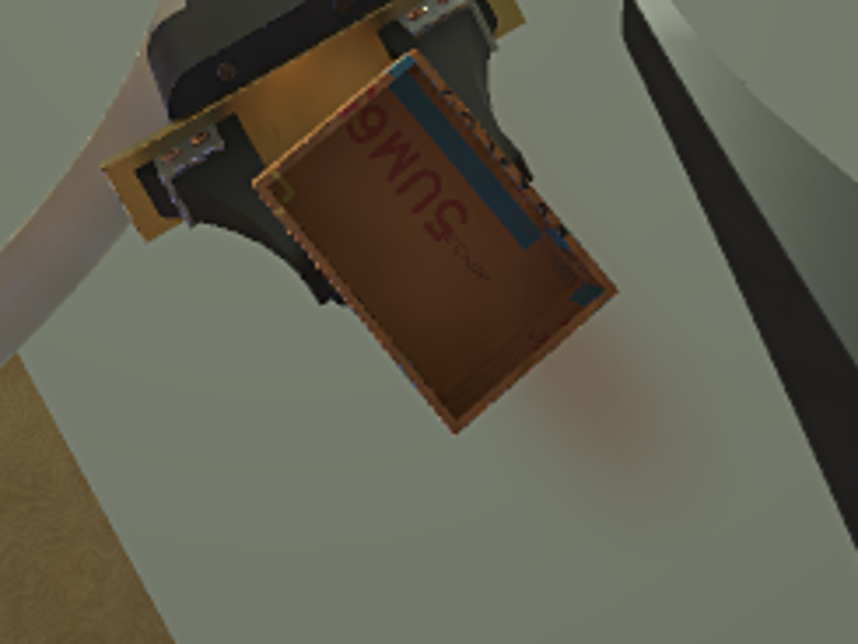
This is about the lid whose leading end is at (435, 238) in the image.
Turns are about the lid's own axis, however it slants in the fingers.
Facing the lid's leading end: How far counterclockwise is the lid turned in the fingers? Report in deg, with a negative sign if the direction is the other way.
9.7
